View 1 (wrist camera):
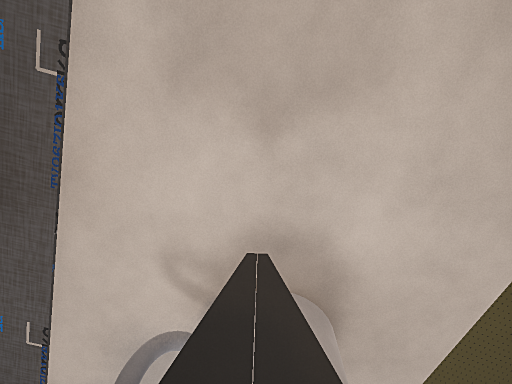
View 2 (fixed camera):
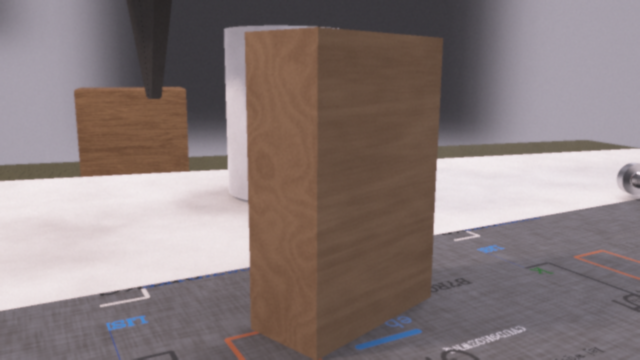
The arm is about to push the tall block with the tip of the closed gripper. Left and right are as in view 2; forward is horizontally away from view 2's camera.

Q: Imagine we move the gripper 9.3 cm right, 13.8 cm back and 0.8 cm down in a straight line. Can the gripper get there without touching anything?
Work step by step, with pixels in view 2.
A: Path of the gripper's tip: (154, 98) to (310, 144)
Height above the table: 7.1 cm to 6.3 cm
After 14.5 cm, a finger hits the tall block at (308, 36).
Answer: No.
